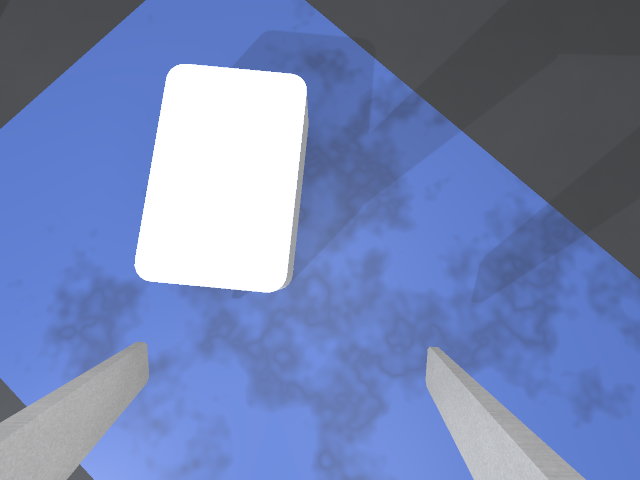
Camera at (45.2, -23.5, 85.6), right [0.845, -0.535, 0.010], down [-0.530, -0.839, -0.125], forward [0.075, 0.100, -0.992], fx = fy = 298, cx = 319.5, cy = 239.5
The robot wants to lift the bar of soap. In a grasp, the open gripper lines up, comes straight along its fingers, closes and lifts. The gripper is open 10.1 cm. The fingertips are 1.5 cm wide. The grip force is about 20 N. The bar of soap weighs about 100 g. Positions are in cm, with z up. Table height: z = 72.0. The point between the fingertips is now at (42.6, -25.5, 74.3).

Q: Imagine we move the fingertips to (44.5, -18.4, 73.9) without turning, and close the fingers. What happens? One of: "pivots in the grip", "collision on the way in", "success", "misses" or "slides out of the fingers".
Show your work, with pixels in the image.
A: Open fingertips: (108, 176) and (359, 181)
Their height above the table: 1.9 cm
Way in: clear.
The fingers overlap it by 0.8 cm from their tips.
Width at the pads: 5.7 cm
Once gripped, the pads press on it head-on.
Weight: about 100 g
Center of mass: (233, 183)
The pads can hold that.
Answer: success

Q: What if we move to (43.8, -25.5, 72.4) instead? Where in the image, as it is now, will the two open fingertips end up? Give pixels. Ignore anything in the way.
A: (196, 334) and (432, 337)

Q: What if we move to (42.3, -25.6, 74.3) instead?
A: (141, 369) and (420, 374)

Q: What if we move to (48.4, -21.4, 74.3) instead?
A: (229, 185) and (487, 190)

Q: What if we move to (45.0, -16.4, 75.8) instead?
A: (57, 104) and (347, 110)

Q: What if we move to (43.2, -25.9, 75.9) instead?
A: (142, 377) and (467, 381)

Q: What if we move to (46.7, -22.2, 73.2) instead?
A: (211, 228) and (451, 233)
